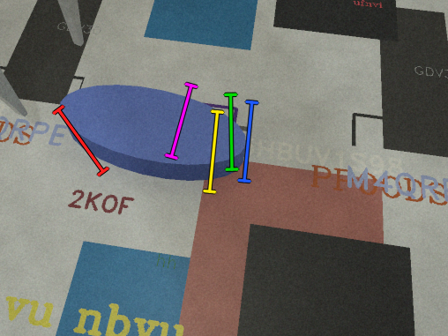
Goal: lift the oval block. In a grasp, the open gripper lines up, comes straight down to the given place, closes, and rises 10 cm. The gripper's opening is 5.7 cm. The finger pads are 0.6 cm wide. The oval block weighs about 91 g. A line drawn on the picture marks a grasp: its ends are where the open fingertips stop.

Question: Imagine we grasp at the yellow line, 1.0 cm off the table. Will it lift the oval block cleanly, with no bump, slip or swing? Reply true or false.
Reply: true
